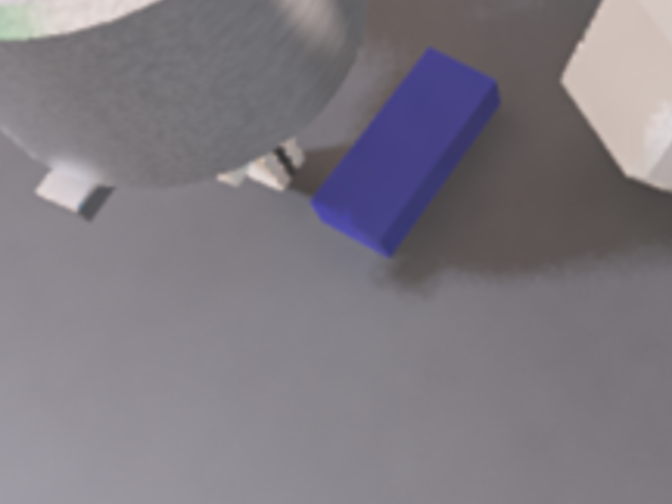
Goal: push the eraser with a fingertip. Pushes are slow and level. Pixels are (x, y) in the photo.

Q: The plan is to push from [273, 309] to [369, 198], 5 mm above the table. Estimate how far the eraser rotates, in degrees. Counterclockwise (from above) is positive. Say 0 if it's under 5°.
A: 0
